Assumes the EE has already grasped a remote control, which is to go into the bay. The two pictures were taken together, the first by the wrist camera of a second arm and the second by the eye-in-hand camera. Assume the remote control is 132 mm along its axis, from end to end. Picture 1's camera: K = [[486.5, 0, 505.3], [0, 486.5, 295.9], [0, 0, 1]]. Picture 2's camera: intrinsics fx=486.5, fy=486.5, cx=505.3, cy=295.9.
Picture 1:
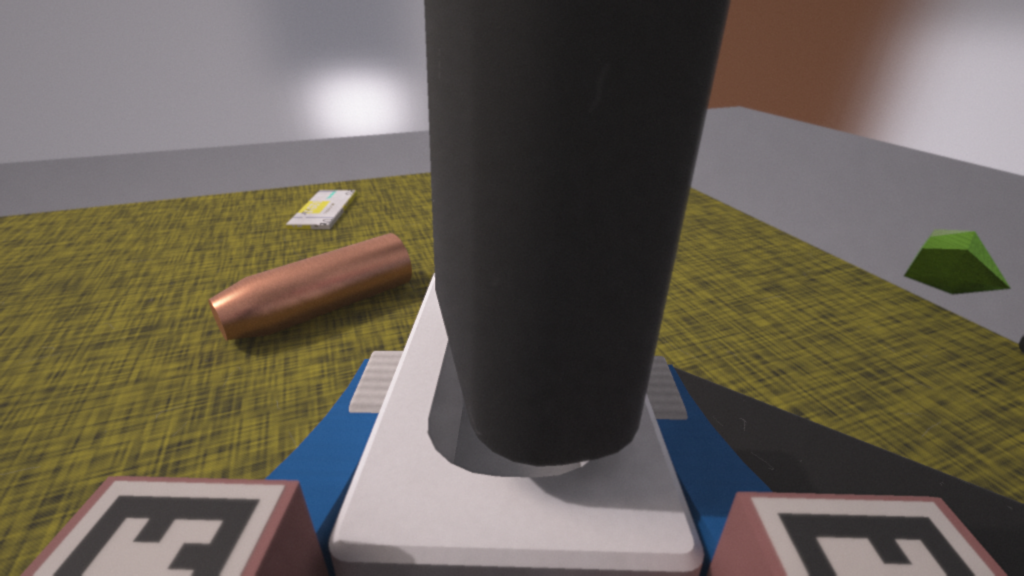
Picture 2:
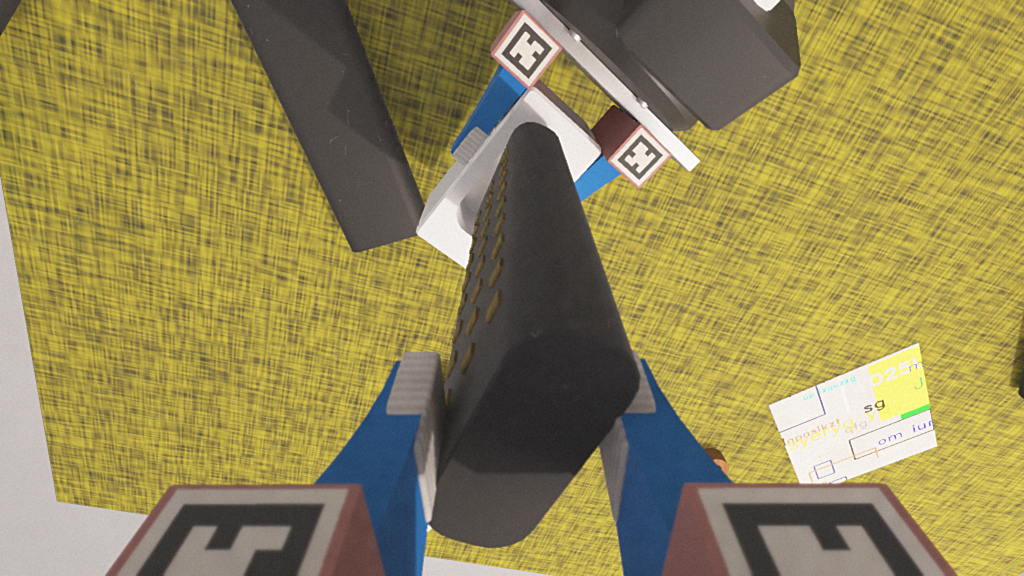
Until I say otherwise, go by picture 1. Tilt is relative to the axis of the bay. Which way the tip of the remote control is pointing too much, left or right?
It points too much to the left.
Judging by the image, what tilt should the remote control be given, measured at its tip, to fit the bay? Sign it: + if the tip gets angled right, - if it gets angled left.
2°
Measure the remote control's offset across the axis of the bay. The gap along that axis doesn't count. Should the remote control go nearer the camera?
No
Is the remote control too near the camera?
Yes
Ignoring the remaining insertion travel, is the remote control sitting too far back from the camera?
No.
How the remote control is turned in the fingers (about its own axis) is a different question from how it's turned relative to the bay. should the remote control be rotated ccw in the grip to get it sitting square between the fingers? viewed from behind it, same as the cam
yes
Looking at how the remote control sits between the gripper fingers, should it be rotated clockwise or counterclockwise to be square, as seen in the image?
Counterclockwise
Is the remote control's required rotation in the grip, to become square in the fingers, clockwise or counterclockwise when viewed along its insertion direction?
Counterclockwise
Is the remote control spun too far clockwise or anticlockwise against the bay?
anticlockwise
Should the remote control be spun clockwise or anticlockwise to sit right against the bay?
clockwise
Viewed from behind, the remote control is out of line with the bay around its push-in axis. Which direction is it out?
Counterclockwise
